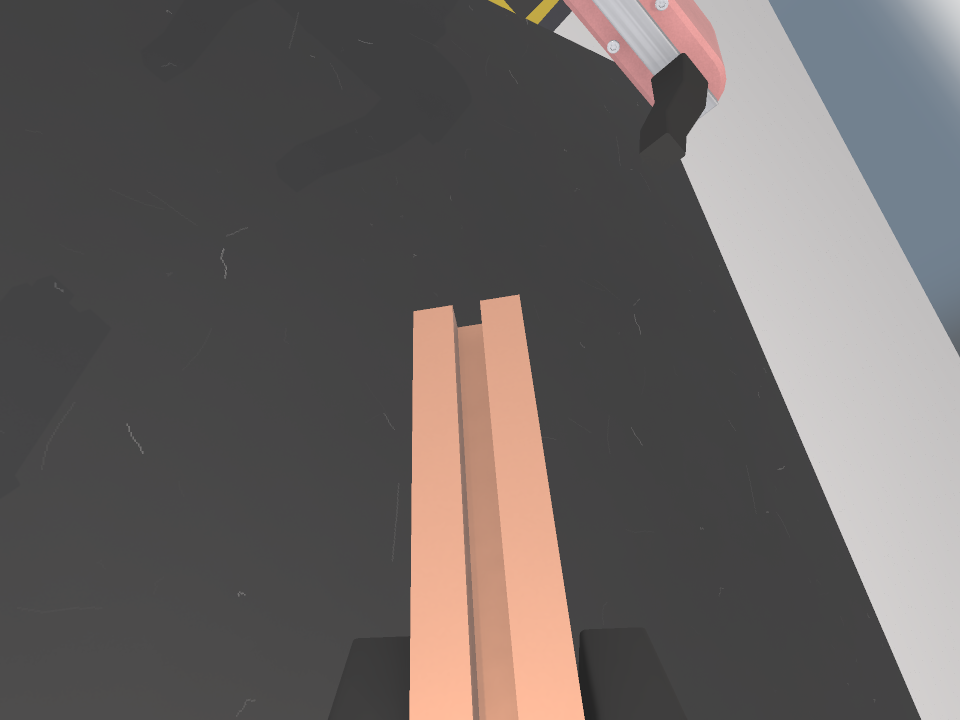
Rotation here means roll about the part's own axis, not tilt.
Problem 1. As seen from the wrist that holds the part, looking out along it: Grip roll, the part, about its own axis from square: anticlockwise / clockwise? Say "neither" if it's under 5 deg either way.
Anticlockwise

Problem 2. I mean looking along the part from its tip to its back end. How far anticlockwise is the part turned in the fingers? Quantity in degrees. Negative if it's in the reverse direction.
-8

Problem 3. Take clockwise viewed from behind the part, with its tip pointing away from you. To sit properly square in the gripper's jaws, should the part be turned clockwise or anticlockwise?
Clockwise

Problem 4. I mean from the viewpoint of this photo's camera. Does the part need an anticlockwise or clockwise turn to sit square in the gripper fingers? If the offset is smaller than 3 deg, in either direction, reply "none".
Clockwise
